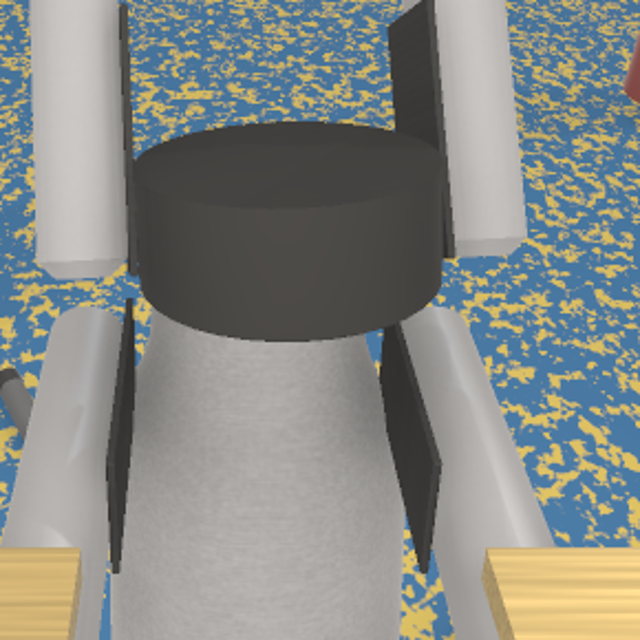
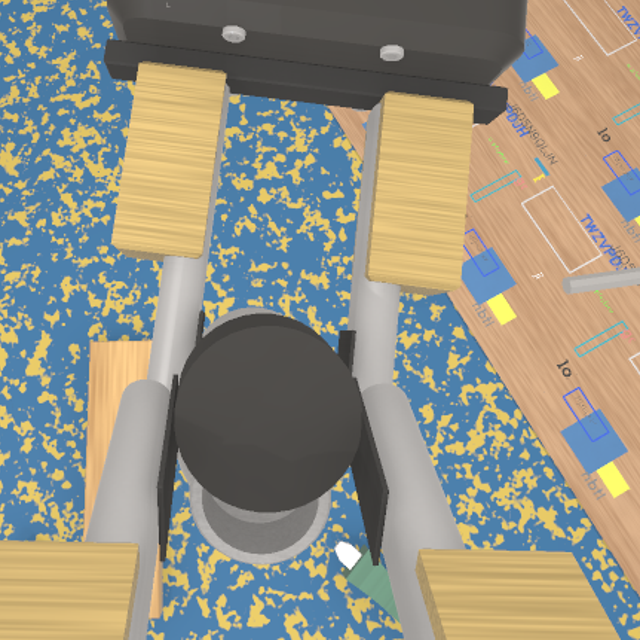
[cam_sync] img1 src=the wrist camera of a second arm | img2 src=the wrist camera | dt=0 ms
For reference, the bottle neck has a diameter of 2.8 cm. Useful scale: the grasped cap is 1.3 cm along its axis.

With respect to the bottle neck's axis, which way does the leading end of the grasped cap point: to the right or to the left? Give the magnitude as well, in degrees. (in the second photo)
left, 3 degrees
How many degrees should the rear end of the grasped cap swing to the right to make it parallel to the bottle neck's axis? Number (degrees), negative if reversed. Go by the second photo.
-3
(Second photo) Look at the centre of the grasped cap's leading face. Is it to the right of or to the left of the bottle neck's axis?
right
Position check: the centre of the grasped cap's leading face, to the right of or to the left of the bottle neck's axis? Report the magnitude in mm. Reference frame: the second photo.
right, 2 mm
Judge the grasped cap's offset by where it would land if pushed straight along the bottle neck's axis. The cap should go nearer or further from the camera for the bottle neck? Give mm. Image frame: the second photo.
Further, 21 mm.
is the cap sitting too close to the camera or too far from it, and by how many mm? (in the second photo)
too close to the camera, 21 mm
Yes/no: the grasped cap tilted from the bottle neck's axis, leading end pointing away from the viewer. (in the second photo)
yes
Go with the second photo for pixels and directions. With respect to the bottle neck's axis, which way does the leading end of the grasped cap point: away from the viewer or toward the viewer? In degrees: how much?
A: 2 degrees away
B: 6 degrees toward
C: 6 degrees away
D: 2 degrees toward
A
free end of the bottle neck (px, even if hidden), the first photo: (258, 227)
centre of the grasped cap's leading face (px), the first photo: (288, 274)
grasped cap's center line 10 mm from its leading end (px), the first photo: (286, 187)
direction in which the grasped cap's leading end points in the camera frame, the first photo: [0.05, 0.97, 0.22]
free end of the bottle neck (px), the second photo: (260, 498)
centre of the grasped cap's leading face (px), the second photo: (262, 397)
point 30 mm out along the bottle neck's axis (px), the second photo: (265, 594)
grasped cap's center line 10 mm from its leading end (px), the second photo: (267, 414)
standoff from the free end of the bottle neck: 1 mm
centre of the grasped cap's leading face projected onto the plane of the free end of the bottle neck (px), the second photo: (262, 395)
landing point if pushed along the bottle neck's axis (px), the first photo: (288, 284)
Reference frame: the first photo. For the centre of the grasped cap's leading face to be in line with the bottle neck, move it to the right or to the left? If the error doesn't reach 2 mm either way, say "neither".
left
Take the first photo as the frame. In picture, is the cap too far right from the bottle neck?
Yes
